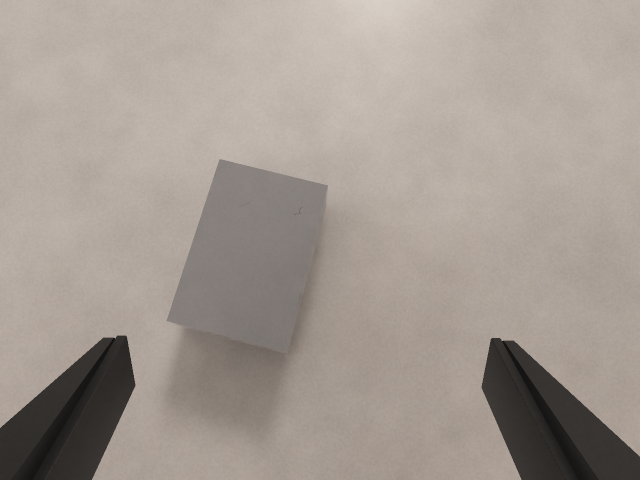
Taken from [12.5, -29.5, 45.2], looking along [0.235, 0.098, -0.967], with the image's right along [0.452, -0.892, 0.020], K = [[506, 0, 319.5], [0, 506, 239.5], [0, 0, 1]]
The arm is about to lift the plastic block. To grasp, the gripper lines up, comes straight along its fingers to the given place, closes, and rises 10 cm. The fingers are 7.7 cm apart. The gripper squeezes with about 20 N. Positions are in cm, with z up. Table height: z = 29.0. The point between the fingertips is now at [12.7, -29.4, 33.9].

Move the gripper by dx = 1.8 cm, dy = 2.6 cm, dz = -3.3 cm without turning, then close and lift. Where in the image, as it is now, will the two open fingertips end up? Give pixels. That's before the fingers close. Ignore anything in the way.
[127, 263] and [389, 266]

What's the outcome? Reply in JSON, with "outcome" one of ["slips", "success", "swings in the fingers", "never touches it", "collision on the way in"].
{"outcome": "success"}

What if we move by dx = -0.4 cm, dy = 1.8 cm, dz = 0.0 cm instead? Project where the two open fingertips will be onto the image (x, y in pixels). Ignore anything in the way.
[51, 336] and [402, 338]

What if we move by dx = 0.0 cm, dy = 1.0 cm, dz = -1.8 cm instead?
[120, 344] and [424, 346]

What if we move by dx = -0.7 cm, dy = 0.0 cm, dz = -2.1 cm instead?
[145, 388] and [446, 390]

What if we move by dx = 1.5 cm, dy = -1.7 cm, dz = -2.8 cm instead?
[250, 342] and [529, 344]

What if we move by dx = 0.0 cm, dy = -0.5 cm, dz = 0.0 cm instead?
[151, 370] and [505, 372]

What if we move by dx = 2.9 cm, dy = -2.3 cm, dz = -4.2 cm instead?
[295, 311] and [545, 313]
